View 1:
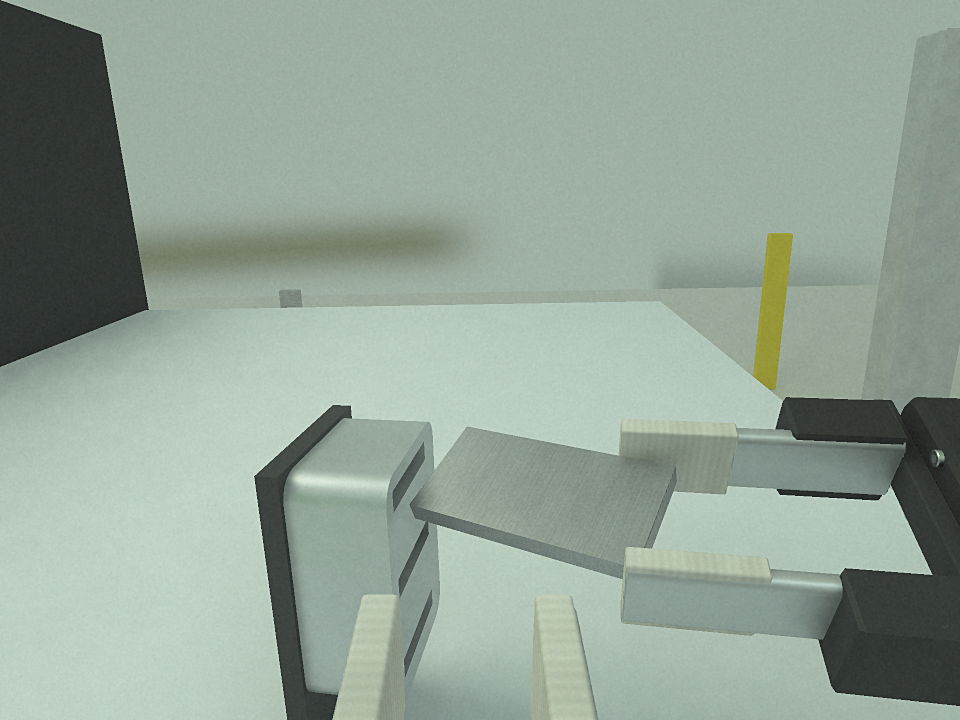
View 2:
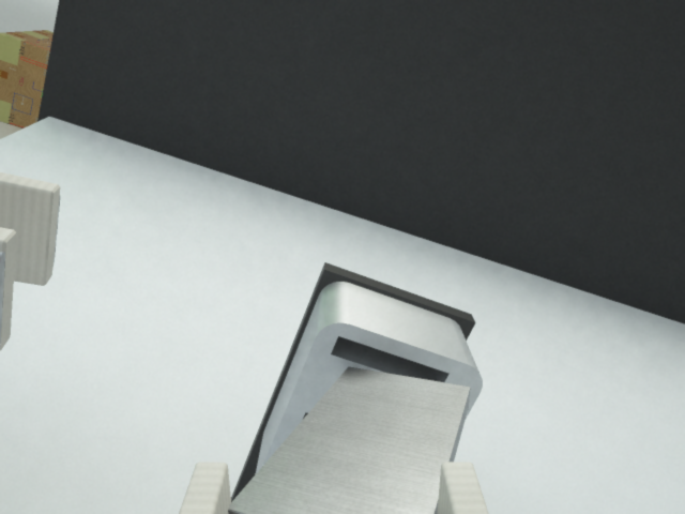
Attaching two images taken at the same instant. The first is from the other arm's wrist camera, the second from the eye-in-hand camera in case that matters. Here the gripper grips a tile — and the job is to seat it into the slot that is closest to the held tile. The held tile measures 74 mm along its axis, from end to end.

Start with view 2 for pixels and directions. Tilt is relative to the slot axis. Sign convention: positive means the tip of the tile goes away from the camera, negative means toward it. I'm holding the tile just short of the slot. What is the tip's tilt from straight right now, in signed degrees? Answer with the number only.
13
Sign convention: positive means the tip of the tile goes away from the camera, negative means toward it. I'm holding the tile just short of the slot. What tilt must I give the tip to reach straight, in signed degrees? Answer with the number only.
-13
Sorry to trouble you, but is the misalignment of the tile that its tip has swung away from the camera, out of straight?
Yes
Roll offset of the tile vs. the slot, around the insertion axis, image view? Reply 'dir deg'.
ccw 21
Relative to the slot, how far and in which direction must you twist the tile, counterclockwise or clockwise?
Twist it 21° clockwise.
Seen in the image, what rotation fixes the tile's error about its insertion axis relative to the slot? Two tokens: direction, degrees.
clockwise 21
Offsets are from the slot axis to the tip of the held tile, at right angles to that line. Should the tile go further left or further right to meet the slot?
left
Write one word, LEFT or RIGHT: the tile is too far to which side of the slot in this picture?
RIGHT
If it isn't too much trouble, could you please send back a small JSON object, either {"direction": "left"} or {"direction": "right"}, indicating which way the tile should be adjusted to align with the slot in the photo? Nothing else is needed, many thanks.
{"direction": "left"}
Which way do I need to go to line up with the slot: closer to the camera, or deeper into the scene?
Closer to the camera.
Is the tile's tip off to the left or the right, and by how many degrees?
The right, 18°
